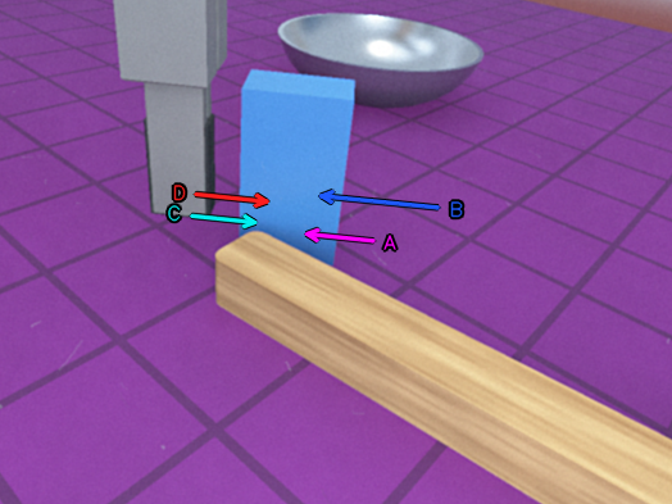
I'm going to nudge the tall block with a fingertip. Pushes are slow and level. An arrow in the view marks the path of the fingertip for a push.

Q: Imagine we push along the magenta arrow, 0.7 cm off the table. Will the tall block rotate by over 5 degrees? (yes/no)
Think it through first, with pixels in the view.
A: The push goes from (373, 240) to (307, 234).
In the view, it goes mostly left.
The center of mass is at (294, 171). Projected to the push's height, it's at (289, 232).
The push's line passes through the center of mass.
Pushing left, through the center of mass, slides it with almost no turn.
Answer: no
